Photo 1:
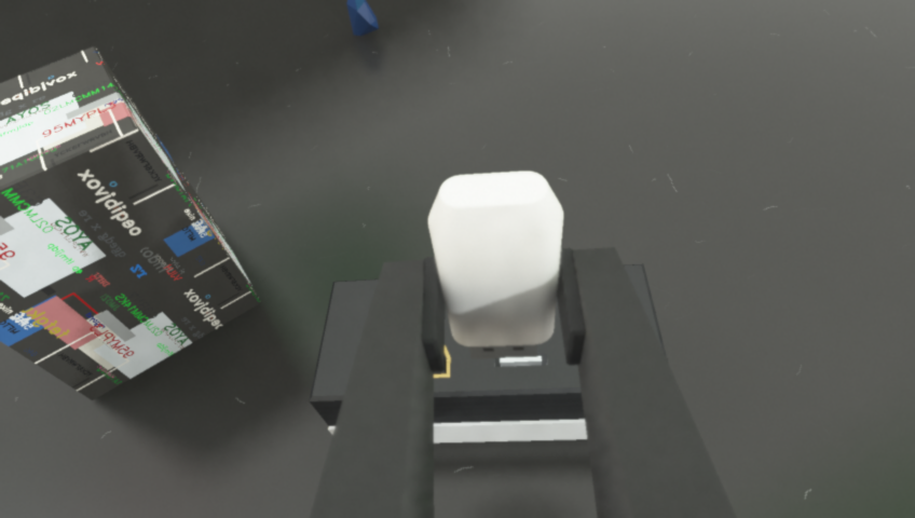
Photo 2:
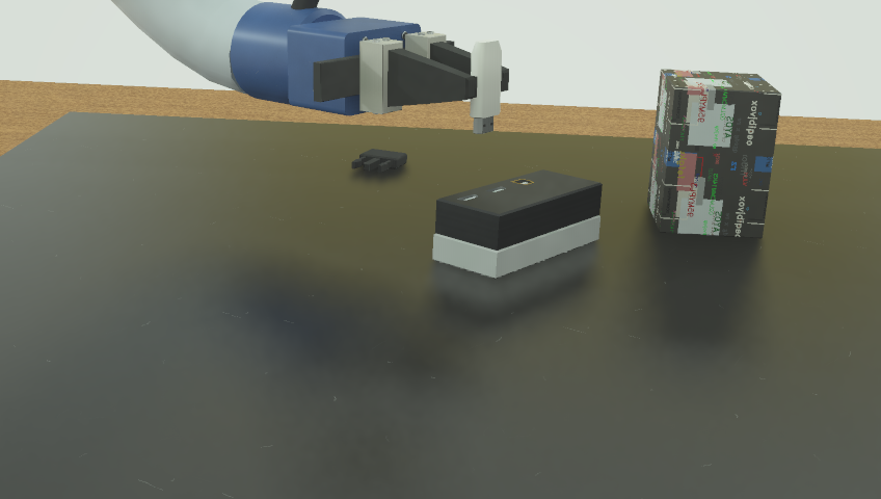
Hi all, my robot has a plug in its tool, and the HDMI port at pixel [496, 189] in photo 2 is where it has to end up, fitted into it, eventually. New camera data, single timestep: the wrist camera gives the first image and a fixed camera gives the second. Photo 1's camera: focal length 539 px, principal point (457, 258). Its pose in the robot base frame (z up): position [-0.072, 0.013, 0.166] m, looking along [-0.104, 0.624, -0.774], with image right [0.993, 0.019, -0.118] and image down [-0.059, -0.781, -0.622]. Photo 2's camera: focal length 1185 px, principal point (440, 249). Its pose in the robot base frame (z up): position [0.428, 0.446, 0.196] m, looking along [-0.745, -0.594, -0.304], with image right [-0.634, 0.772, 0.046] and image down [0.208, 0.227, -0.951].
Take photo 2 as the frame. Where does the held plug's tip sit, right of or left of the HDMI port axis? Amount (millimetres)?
Left, 8.5 mm
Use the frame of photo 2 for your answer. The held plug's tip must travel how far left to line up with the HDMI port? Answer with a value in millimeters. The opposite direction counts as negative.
-8.5
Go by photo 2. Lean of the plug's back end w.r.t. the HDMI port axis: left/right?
Left
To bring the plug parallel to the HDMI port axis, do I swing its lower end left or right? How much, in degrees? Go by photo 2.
Left, 2 degrees
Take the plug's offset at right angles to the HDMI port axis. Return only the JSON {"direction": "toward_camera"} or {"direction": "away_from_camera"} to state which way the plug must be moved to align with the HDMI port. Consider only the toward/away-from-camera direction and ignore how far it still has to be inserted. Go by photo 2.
{"direction": "toward_camera"}
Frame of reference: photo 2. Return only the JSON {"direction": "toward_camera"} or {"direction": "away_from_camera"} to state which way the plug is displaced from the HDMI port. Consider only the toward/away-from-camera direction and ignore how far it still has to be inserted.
{"direction": "away_from_camera"}
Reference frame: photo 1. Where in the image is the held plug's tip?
(503, 349)
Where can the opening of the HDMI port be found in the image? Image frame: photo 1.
(520, 357)
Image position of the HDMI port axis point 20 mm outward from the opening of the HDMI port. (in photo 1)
(518, 318)
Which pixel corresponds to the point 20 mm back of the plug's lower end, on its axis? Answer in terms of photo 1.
(500, 298)
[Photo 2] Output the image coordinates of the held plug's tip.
(484, 132)
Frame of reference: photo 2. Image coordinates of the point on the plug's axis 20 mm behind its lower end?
(485, 95)
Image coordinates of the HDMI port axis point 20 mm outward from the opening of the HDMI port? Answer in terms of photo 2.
(499, 153)
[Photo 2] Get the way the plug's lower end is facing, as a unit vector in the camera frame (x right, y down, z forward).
[-0.02, 0.95, 0.31]
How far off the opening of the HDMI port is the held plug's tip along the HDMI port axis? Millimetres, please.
28.7 mm
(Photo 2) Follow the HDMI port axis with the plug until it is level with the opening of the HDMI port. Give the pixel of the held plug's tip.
(481, 183)
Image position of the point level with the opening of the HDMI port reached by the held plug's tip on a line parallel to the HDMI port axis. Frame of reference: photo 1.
(509, 404)
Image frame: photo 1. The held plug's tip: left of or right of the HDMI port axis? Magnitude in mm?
Left, 3.9 mm
